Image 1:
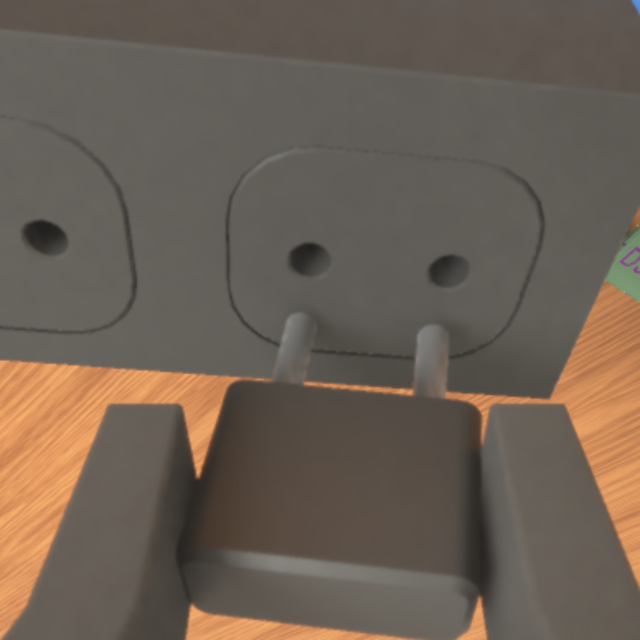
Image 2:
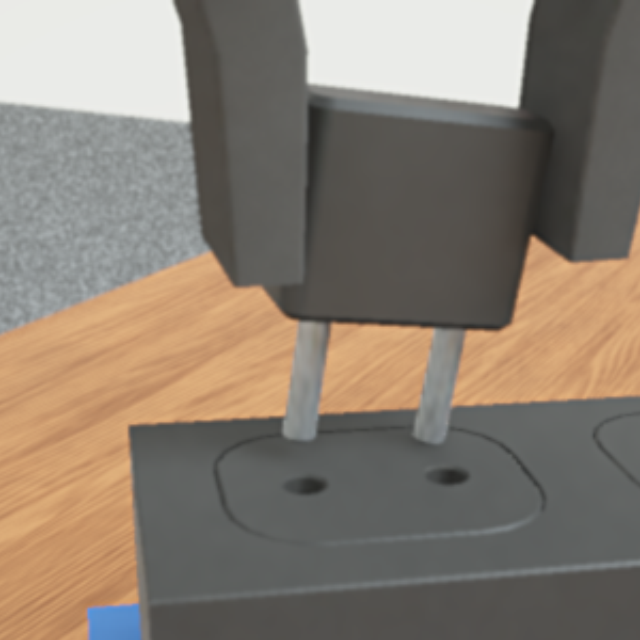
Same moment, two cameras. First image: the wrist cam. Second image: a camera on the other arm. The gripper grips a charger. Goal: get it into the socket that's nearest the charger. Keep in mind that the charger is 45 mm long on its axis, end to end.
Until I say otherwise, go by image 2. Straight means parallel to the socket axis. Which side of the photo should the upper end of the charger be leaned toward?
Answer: The left.

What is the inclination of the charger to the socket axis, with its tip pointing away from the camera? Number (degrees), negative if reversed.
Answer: -1

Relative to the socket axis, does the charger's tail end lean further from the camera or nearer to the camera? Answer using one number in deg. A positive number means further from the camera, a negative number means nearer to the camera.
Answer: 1

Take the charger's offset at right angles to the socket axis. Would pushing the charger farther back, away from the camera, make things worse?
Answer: Yes

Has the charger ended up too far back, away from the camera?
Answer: Yes

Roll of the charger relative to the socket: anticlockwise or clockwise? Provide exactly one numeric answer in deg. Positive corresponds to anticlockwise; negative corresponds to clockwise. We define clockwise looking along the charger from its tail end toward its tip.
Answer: 5

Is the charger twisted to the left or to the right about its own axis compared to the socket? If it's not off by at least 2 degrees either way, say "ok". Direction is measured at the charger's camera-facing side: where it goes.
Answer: Right

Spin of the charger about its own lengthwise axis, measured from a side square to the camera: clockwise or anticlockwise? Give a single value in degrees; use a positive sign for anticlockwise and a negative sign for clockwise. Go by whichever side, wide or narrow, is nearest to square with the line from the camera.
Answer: 22

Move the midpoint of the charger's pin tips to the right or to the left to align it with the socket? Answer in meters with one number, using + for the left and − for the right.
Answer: -0.0018

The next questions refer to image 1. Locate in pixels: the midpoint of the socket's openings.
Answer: x=380, y=267

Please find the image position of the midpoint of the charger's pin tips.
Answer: x=367, y=328

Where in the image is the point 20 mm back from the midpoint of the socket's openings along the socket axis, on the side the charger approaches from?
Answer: x=385, y=373

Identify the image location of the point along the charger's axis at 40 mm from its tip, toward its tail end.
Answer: x=329, y=567

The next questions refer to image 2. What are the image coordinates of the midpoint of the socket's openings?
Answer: x=375, y=479

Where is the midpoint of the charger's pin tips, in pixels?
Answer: x=364, y=439

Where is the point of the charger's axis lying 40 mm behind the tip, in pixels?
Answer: x=416, y=139

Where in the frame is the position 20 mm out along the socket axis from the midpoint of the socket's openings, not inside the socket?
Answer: x=382, y=332

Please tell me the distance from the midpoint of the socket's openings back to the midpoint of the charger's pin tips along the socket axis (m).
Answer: 0.0016 m

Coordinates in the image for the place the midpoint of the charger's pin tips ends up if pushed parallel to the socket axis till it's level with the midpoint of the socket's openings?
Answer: x=363, y=449

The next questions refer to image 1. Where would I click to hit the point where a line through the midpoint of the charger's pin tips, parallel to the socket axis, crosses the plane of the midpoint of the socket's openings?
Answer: x=367, y=320

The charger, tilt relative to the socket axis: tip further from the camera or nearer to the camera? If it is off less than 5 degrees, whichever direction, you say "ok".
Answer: ok

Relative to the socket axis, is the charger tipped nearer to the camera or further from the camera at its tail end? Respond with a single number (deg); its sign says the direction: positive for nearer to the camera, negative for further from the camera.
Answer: 1
